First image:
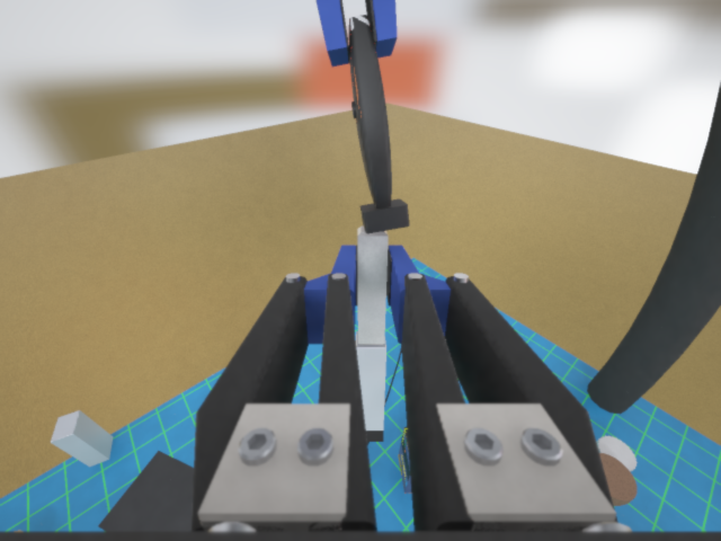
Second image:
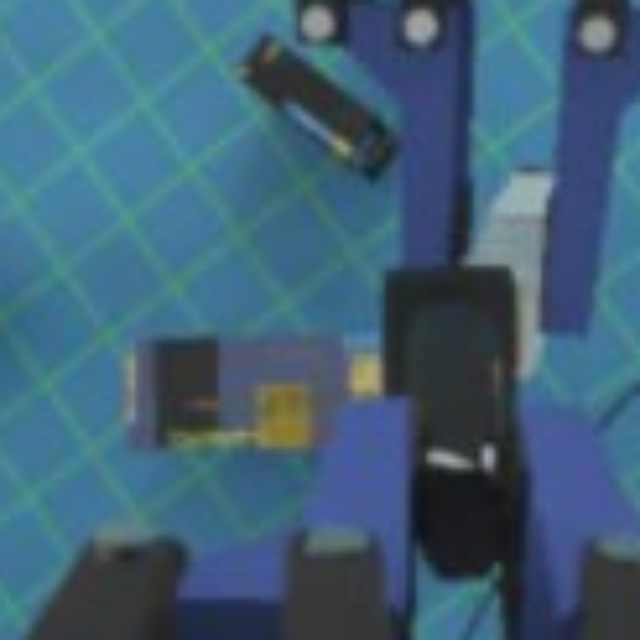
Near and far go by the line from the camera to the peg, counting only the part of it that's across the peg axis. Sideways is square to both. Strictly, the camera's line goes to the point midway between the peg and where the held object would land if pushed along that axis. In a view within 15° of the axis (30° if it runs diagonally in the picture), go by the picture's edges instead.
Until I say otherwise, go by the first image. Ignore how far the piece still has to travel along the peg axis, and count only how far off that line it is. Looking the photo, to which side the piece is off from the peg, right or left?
Right
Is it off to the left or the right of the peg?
right
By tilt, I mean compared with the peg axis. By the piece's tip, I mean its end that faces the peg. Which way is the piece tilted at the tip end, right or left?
Right
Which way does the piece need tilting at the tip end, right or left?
Left
